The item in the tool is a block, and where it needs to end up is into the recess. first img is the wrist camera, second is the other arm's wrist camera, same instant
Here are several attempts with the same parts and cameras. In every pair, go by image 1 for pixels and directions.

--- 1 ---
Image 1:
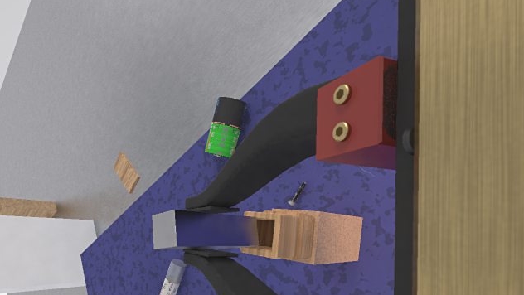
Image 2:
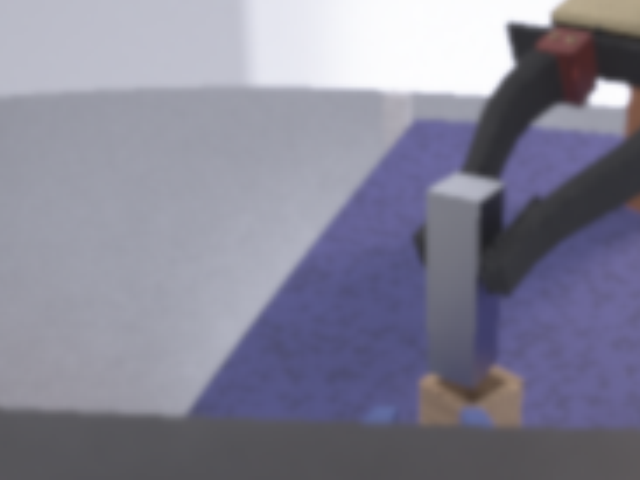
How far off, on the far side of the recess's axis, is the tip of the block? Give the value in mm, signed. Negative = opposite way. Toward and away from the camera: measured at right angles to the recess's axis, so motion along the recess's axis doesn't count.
5
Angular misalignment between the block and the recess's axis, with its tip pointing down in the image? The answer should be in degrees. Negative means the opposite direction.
0
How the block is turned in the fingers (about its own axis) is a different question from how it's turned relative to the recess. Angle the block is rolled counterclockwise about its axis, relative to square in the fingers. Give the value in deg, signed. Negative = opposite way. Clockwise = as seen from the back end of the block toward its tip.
8
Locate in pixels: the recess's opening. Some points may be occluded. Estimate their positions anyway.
(259, 233)
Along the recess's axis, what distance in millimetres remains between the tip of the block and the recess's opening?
8 mm

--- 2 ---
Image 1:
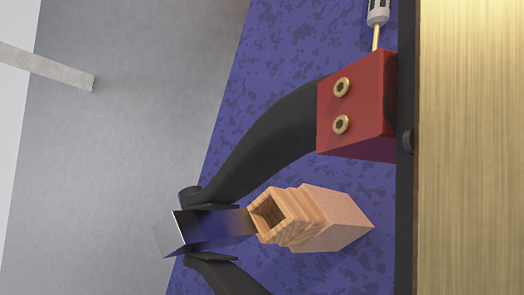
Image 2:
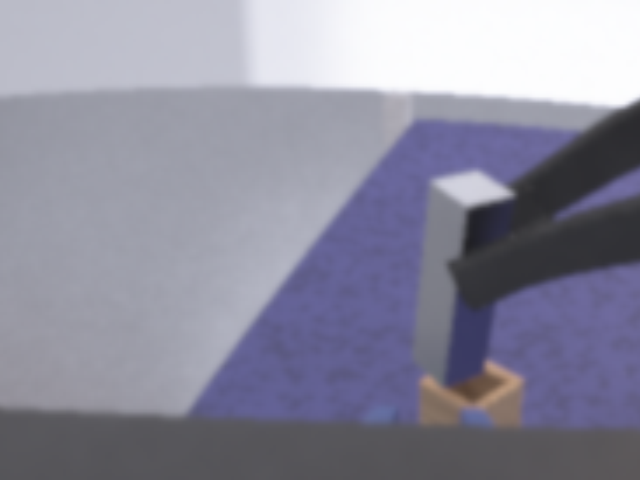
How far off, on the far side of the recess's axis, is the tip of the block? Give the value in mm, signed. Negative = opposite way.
9
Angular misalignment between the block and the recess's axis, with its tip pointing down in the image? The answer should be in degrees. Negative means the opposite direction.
-5
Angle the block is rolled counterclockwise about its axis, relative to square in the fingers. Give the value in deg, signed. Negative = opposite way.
27
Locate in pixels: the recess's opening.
(266, 215)
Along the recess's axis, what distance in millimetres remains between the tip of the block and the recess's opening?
12 mm

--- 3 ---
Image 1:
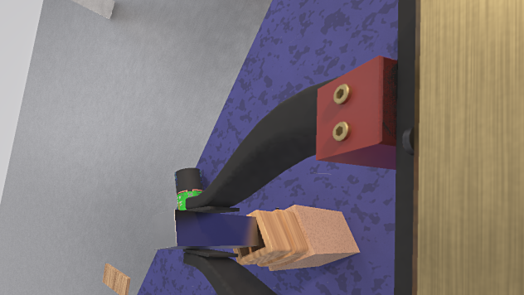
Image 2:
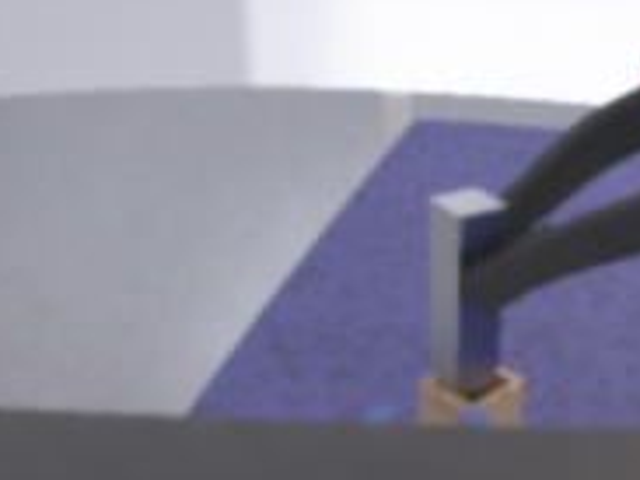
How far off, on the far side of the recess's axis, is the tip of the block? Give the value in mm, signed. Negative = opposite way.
1
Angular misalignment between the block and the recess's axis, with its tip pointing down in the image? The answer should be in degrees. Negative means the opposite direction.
0
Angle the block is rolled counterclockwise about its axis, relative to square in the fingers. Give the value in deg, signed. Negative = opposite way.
9
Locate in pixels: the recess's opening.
(247, 238)
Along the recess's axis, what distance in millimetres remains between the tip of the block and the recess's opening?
0 mm

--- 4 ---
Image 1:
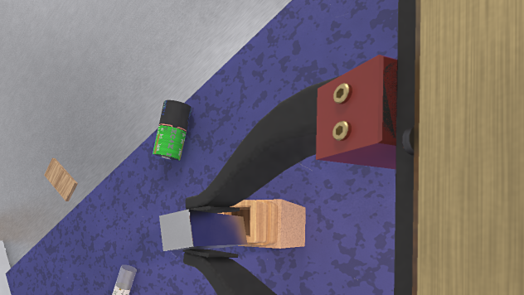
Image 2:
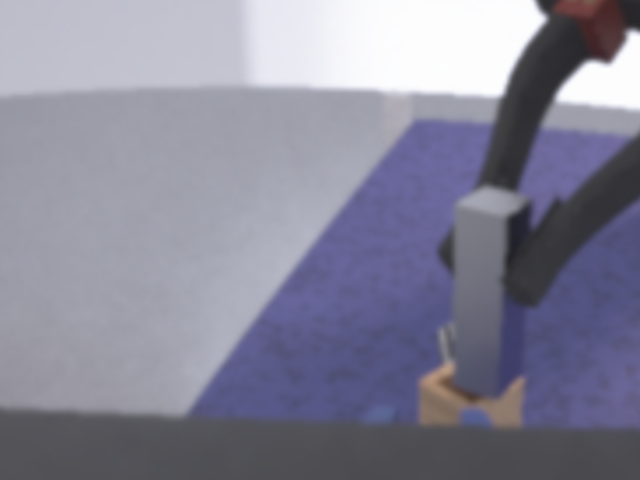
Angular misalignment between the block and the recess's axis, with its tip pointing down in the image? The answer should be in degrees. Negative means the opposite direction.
0
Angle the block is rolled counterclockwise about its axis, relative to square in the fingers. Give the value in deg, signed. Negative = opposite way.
11
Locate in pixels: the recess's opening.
(235, 221)
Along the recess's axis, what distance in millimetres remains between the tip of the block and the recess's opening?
4 mm

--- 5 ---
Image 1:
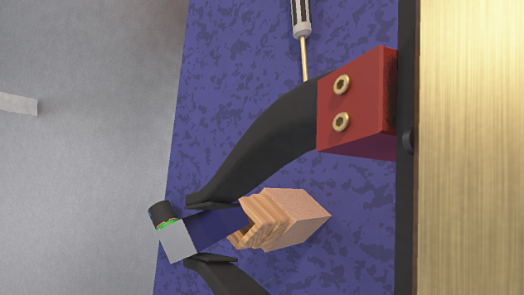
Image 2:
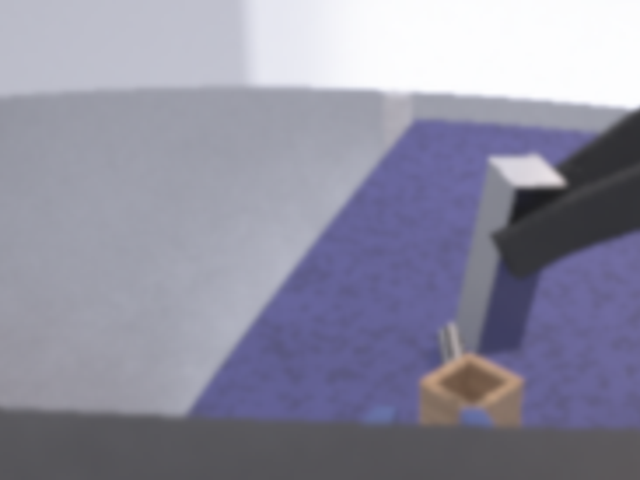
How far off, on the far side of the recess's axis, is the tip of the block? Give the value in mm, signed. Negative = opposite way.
-6
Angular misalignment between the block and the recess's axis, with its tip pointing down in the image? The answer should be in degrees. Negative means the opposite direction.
-9
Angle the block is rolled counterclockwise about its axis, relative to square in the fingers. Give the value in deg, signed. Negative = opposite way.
23
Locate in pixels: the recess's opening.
(237, 223)
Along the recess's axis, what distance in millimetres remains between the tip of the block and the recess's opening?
14 mm
